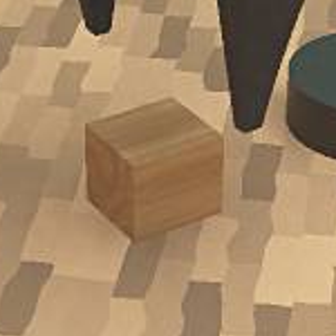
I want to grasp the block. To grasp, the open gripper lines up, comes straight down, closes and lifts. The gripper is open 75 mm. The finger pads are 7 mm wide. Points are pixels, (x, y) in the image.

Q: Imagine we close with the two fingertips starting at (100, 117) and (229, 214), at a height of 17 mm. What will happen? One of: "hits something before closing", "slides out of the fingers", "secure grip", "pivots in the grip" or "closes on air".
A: secure grip
